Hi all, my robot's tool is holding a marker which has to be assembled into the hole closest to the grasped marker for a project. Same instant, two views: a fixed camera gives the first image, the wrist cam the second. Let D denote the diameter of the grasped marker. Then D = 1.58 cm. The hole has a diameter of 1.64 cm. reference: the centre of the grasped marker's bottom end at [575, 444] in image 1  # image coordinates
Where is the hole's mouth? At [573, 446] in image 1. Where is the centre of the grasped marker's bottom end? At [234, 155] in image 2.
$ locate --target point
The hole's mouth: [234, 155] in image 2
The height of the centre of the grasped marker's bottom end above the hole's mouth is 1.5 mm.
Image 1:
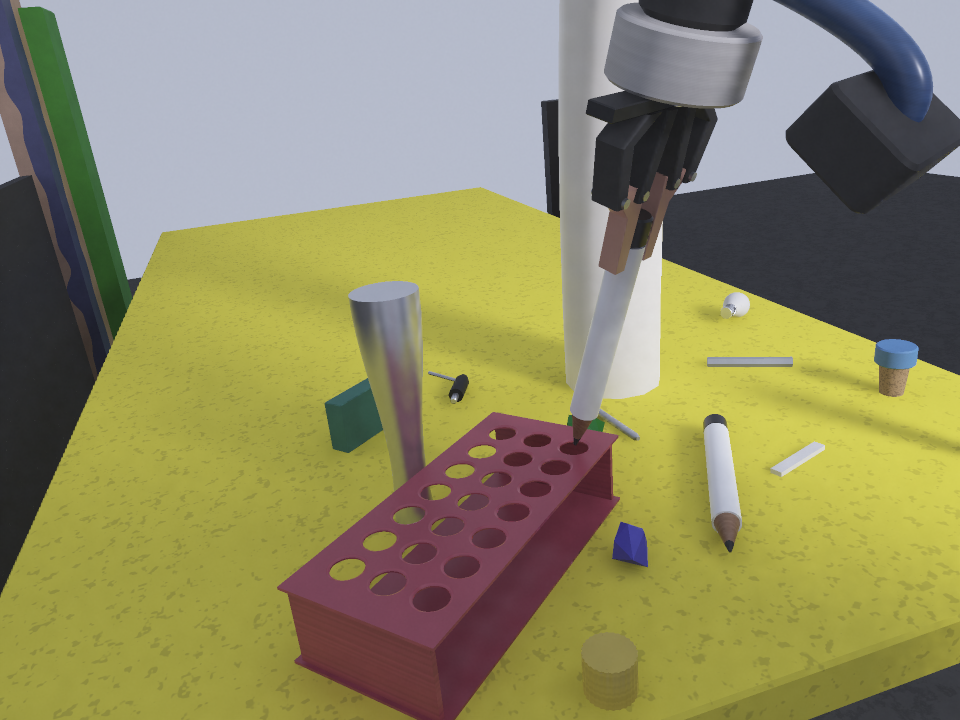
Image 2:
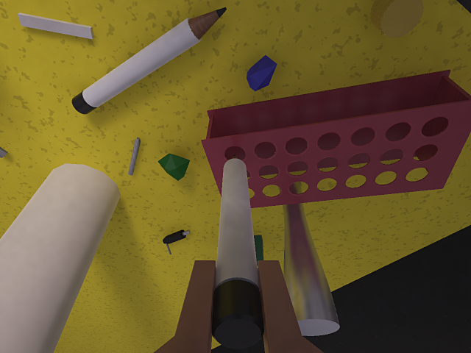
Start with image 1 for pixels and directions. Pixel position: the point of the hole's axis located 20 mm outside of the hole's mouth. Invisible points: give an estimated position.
[572, 415]

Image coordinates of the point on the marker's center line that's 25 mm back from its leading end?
[584, 411]

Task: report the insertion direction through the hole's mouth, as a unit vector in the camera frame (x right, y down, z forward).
[0.09, 0.93, 0.37]

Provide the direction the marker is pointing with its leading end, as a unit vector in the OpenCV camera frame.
[-0.12, 0.80, 0.58]

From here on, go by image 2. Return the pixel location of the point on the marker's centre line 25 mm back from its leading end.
[234, 169]

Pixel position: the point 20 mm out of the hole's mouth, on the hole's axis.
[234, 172]

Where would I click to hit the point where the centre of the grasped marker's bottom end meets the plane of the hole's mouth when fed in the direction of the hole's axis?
[234, 154]

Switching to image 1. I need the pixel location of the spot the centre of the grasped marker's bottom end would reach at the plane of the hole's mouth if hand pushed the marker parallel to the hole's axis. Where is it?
[575, 446]

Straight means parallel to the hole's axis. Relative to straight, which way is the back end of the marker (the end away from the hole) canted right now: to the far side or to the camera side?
Camera side

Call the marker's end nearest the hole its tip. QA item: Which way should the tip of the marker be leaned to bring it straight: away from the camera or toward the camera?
The tip should be leaned 13° toward the camera.

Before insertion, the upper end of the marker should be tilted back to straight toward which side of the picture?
Left

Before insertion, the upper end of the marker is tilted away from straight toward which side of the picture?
Right

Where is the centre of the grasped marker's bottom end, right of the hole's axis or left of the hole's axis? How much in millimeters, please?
0.7 mm right
